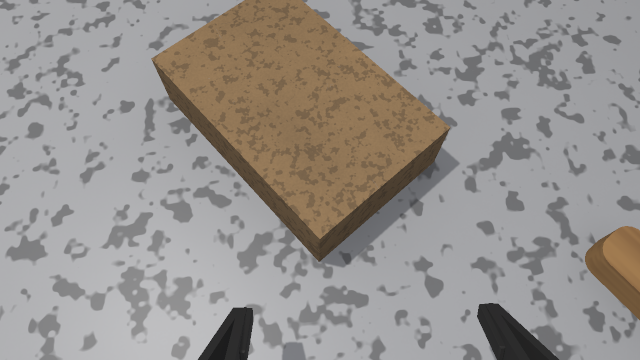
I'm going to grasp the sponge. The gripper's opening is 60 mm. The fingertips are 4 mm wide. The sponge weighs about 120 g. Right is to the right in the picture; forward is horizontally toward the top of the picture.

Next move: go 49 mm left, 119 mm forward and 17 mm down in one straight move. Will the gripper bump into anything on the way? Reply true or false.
true
